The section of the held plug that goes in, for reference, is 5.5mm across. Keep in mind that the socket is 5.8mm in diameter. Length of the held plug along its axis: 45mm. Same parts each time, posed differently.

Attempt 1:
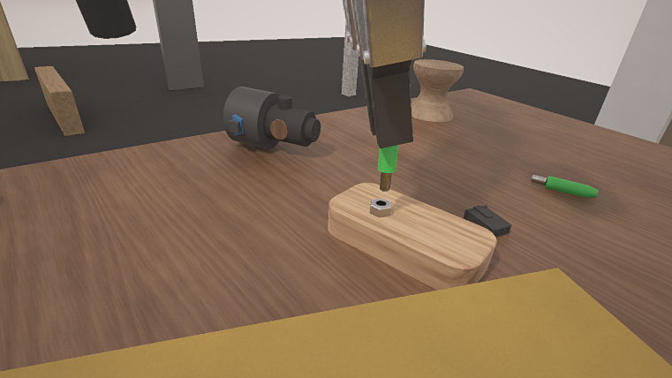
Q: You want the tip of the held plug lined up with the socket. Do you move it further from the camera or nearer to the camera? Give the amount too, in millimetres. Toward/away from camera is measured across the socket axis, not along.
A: further, 3 mm
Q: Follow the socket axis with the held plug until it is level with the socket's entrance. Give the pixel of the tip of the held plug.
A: (382, 206)
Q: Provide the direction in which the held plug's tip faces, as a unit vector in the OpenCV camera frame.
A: [-0.06, 0.90, 0.44]

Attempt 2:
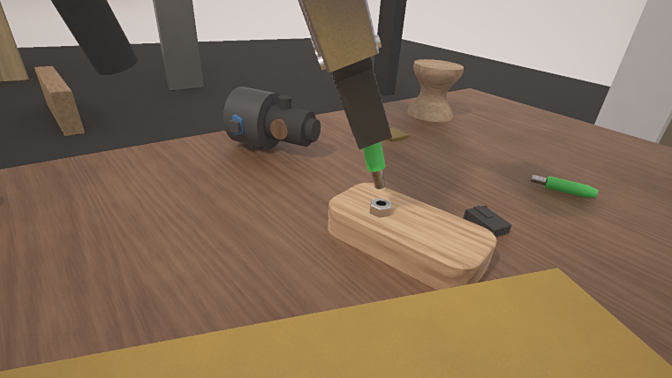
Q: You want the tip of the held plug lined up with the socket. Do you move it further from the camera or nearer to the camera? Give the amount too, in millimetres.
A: further, 5 mm
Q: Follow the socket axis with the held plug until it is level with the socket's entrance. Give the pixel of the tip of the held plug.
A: (377, 207)
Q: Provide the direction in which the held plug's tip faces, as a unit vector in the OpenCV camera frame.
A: [0.21, 0.85, 0.48]

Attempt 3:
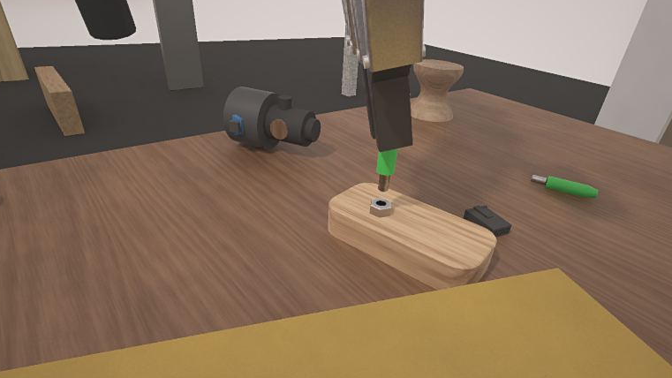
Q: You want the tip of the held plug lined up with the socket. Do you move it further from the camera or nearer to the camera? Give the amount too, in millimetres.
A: 0 mm
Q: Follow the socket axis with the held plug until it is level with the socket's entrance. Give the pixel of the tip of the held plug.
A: (381, 203)
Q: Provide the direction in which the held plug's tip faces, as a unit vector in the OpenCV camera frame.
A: [-0.08, 0.84, 0.54]

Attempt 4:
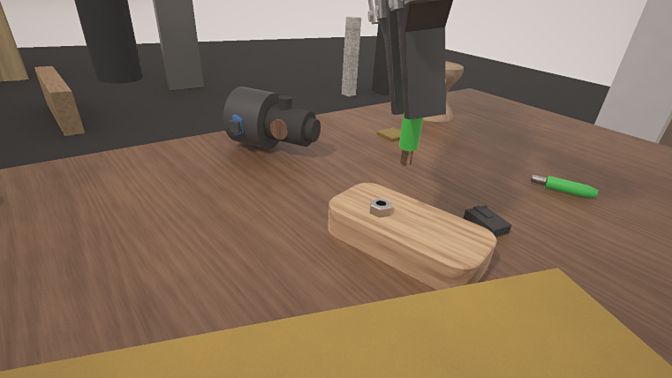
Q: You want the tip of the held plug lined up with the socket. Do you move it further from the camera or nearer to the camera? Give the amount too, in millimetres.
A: further, 1 mm
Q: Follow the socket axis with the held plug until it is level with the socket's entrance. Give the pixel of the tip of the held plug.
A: (398, 206)
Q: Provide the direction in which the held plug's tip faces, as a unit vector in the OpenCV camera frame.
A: [-0.04, 0.69, 0.72]

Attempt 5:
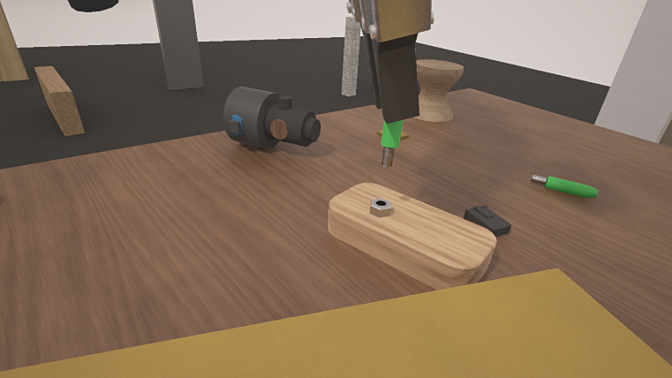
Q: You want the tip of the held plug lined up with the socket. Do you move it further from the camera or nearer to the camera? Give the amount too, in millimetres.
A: nearer, 1 mm
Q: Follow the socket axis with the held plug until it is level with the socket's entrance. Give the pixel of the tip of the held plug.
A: (381, 202)
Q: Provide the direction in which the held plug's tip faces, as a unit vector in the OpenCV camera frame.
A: [-0.12, 0.90, 0.41]

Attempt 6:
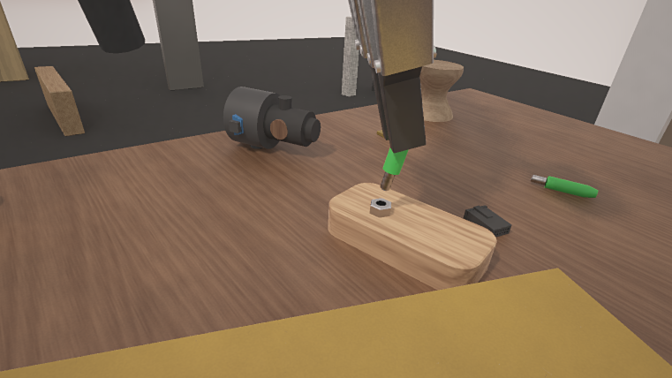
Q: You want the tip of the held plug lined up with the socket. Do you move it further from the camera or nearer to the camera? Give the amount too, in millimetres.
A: nearer, 1 mm
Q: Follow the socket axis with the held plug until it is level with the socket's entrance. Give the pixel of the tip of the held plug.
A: (382, 202)
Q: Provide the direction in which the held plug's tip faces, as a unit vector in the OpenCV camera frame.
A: [-0.28, 0.82, 0.50]

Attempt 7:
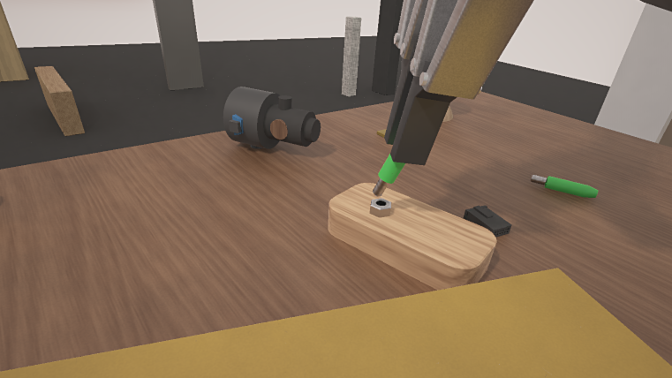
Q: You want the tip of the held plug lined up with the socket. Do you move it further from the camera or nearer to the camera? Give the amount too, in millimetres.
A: further, 2 mm
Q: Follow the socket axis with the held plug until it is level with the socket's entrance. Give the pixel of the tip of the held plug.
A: (375, 204)
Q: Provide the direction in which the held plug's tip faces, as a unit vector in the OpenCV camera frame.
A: [-0.42, 0.71, 0.56]
